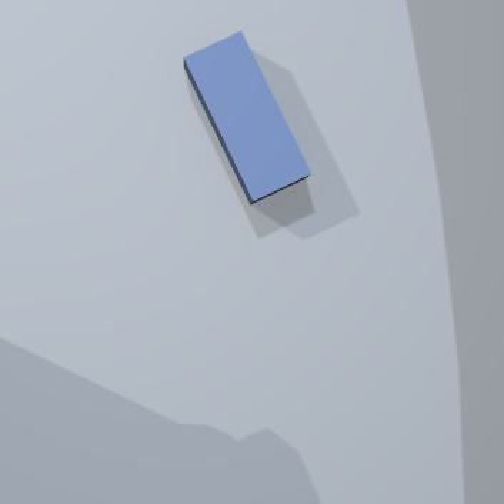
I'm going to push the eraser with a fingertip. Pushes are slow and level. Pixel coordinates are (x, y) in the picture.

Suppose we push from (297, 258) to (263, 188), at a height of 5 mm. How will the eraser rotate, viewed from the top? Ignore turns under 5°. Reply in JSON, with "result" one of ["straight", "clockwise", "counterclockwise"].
{"result": "straight"}
